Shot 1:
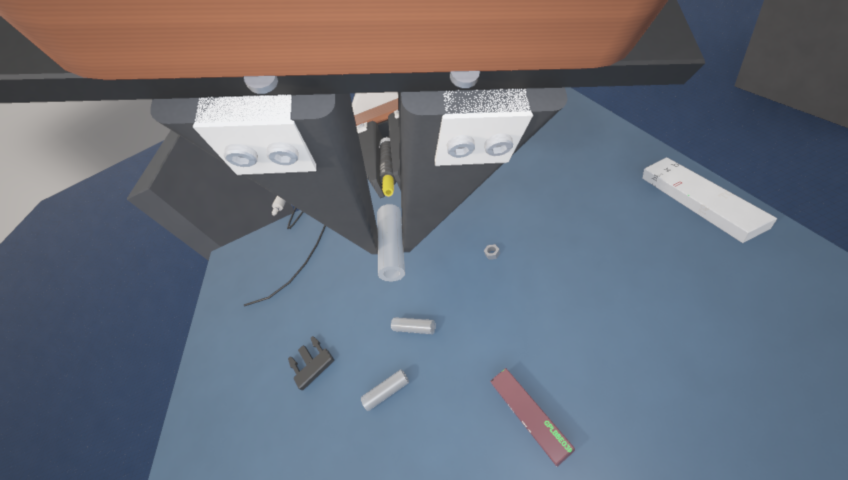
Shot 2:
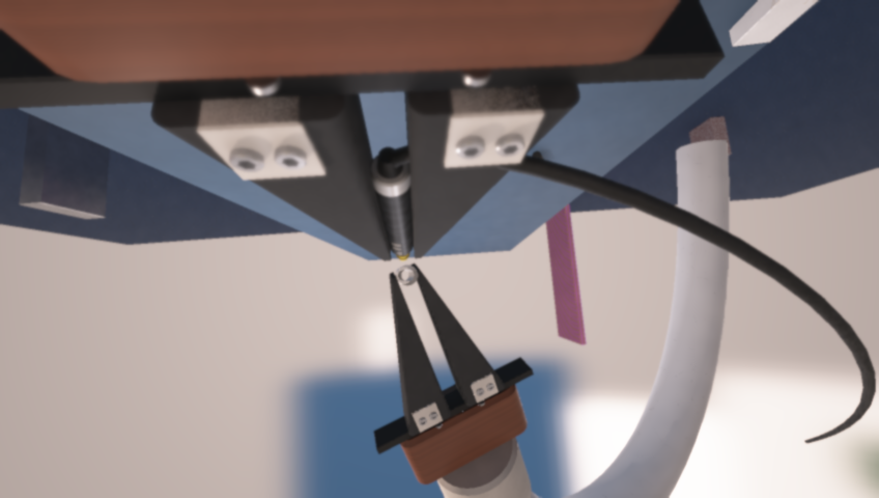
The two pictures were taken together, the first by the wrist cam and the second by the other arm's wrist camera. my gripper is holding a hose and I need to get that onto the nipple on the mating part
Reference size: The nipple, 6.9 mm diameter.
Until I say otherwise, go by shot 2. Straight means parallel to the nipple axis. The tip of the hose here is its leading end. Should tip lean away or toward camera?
away
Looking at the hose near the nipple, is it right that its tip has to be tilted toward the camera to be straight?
No
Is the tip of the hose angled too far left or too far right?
Too far right
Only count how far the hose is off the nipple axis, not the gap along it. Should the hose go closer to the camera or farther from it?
Farther
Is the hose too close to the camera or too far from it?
Too close
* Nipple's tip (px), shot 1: [388, 192]
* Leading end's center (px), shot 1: [389, 212]
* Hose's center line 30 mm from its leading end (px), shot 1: [390, 258]
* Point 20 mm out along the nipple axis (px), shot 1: [389, 209]
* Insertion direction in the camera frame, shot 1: [-0.10, -0.58, 0.81]
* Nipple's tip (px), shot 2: [403, 255]
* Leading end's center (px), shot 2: [407, 275]
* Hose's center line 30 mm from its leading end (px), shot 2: [404, 275]
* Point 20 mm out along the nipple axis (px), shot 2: [404, 266]
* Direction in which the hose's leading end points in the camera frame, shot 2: [0.17, -0.08, -0.98]
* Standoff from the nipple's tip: 29 mm
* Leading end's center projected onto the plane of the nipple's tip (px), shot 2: [405, 261]
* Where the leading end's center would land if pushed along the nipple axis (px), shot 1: [388, 187]
